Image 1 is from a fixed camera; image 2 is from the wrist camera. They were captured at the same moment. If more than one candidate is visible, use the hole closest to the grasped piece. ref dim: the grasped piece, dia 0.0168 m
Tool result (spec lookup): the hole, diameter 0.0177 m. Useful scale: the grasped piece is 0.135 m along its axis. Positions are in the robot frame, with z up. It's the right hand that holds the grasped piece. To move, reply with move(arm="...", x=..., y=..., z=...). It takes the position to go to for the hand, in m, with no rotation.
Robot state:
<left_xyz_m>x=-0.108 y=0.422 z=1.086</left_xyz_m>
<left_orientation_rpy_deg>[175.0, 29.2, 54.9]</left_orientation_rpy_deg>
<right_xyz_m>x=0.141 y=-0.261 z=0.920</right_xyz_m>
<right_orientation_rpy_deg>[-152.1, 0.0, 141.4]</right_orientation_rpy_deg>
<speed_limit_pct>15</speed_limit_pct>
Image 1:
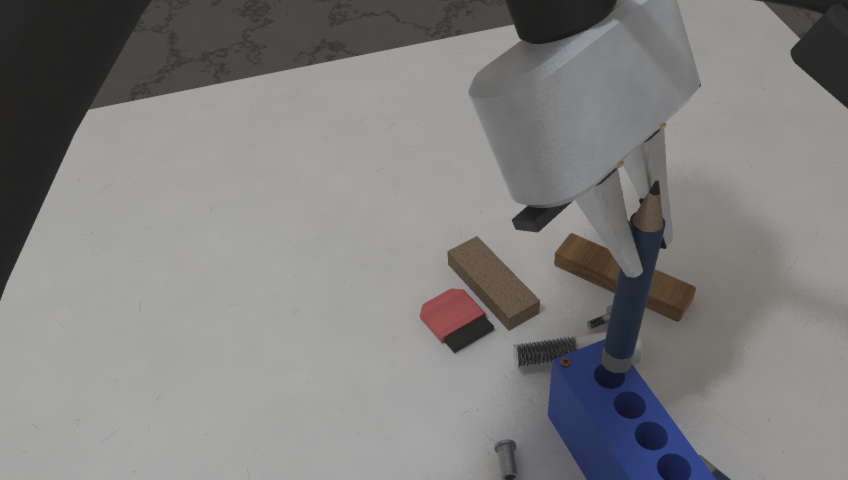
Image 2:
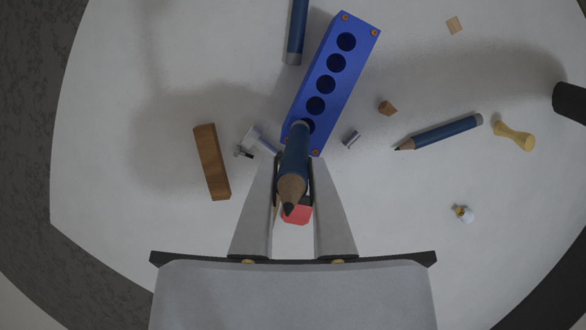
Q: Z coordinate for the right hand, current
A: 0.920 m
